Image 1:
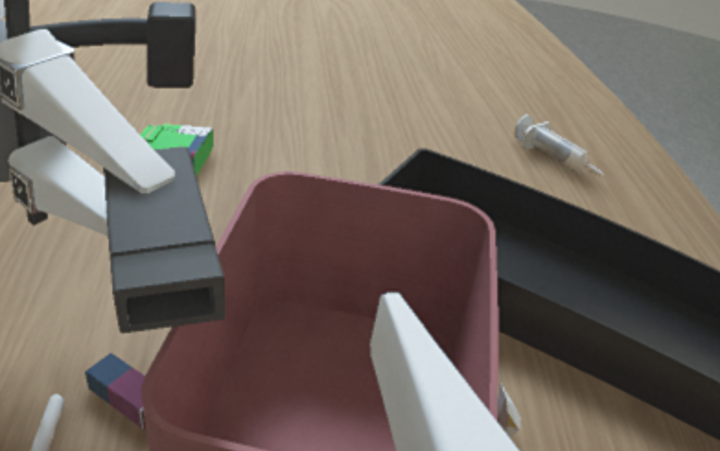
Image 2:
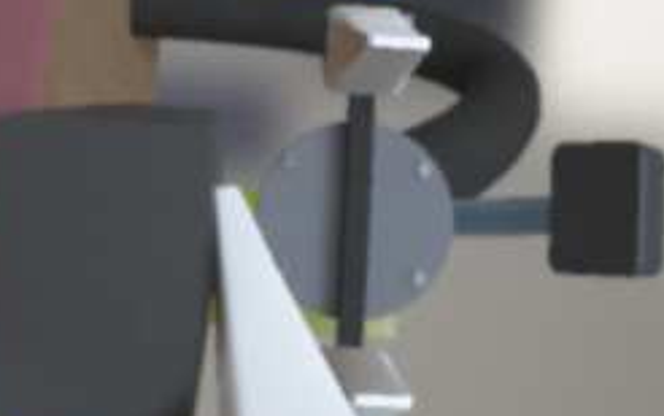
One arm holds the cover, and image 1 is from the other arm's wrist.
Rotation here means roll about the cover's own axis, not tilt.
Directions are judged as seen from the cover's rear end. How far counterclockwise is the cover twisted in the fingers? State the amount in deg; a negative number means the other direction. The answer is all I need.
-6
